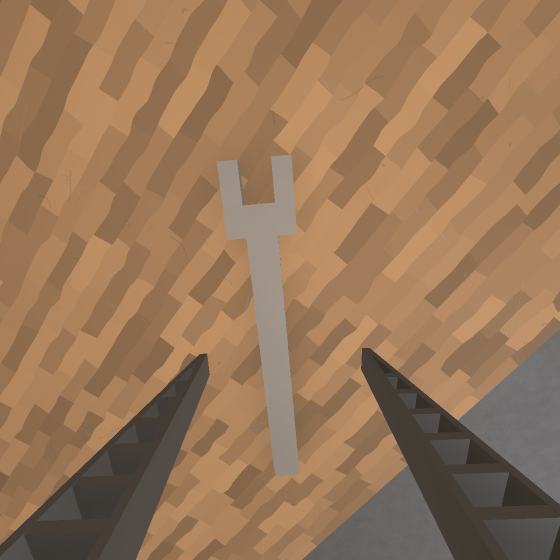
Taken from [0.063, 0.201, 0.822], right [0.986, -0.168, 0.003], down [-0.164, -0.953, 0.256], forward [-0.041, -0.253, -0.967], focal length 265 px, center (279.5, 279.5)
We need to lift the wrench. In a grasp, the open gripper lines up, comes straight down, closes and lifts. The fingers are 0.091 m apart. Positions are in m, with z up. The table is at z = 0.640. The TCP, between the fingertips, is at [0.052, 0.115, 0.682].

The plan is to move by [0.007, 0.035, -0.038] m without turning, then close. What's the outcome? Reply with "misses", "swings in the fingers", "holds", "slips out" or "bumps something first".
holds

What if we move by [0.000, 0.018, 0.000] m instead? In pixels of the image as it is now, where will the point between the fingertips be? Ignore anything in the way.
[279, 334]

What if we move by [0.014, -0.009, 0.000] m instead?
[310, 371]
